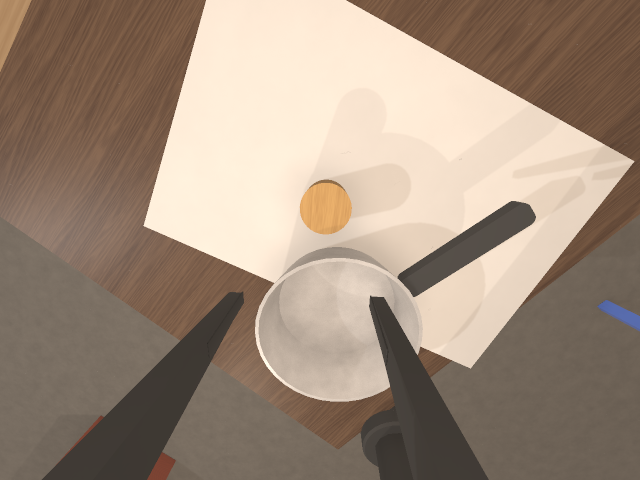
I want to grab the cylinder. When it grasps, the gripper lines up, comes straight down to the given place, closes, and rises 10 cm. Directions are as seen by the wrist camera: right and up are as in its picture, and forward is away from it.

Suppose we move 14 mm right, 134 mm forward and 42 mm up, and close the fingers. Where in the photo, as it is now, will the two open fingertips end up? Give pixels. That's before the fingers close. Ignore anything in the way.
[294, 228] and [358, 230]

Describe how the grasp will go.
A finger catches its edge, and pushes it aside.

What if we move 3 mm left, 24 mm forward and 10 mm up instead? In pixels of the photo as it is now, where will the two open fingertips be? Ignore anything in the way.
[249, 273] and [356, 276]

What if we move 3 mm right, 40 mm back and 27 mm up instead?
[220, 248] and [397, 253]

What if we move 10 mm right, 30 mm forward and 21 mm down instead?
[273, 319] and [376, 322]

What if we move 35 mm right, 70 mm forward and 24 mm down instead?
[312, 307] and [396, 310]

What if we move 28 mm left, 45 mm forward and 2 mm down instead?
[222, 285] and [317, 288]

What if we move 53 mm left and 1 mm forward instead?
[144, 296] and [267, 300]

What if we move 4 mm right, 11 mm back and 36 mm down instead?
[245, 377] and [382, 383]

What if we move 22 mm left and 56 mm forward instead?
[236, 280] and [325, 283]
